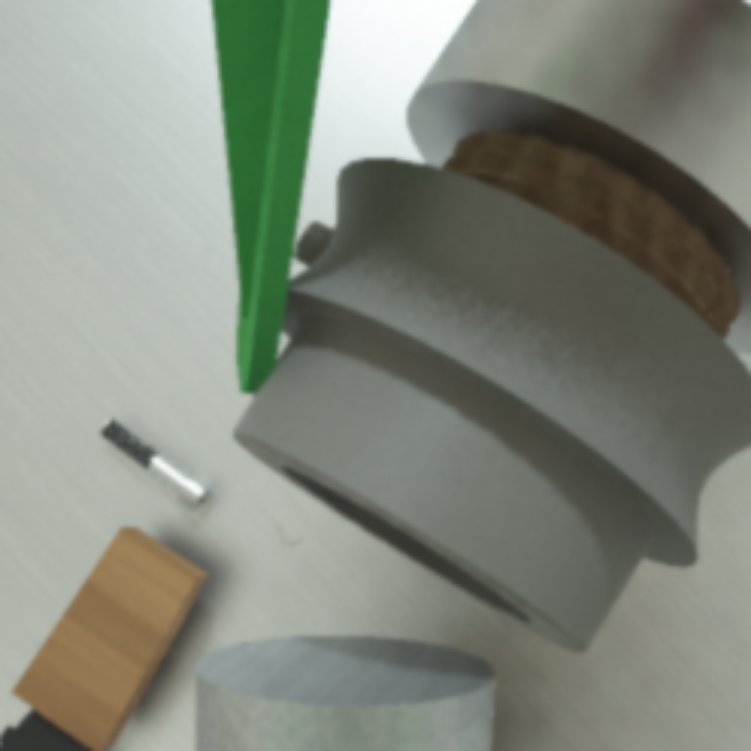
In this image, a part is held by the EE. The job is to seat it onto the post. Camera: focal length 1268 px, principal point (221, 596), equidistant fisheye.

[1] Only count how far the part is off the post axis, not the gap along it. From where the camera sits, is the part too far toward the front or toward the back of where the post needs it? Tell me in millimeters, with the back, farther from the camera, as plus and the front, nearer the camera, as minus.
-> +5.6 mm
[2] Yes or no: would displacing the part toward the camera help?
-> Yes
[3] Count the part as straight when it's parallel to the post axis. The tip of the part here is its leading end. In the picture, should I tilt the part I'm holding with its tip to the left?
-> No
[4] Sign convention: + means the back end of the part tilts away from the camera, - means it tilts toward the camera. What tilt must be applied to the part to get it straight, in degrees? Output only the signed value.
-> -11
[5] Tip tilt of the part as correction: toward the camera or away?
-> As correction, the tip should be tilted 11° away from the camera.
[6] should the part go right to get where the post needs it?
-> no
